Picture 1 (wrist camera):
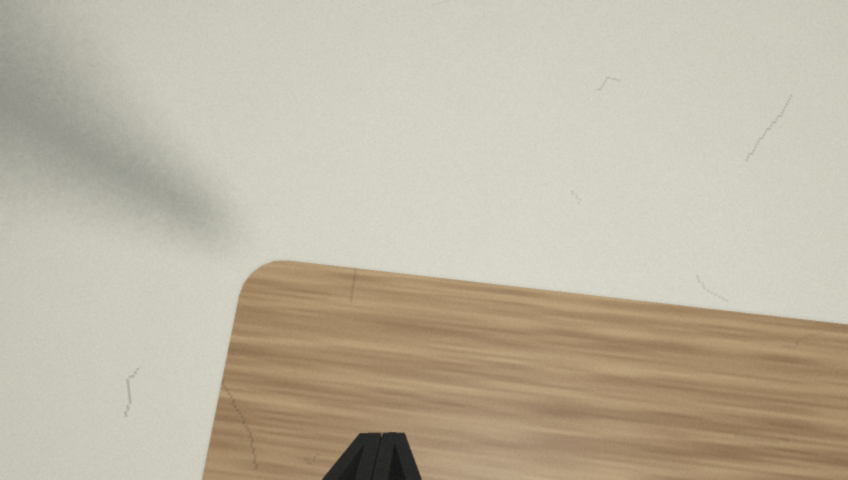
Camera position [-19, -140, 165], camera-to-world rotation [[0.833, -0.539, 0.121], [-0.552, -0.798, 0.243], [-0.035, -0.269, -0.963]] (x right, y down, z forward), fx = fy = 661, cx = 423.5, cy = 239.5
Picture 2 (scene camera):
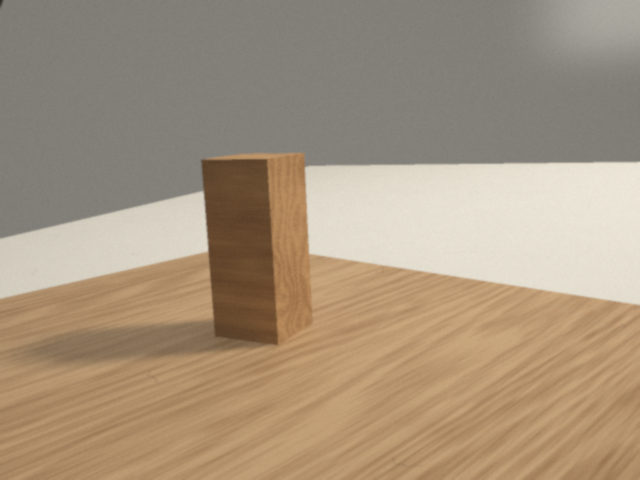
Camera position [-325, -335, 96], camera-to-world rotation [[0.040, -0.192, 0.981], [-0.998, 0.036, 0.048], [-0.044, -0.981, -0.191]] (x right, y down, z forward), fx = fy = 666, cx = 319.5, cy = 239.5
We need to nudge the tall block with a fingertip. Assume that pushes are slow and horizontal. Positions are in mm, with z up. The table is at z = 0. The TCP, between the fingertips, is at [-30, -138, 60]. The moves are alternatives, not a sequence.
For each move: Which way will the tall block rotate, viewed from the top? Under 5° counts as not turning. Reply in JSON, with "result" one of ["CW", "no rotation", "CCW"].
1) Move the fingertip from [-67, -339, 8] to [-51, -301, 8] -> {"result": "CW"}
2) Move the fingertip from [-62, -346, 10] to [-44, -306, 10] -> {"result": "no rotation"}
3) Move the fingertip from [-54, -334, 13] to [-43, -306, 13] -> {"result": "no rotation"}
